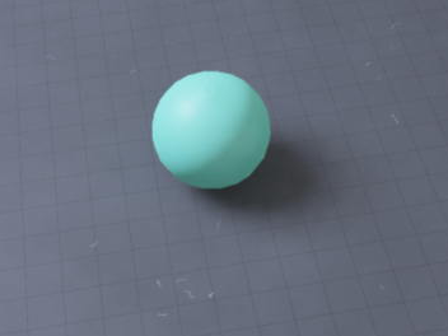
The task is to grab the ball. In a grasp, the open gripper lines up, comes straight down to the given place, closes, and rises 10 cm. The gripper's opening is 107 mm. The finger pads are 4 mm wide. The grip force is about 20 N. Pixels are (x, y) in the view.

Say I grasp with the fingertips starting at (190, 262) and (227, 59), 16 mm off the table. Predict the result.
It's held firmly, and lifts cleanly.
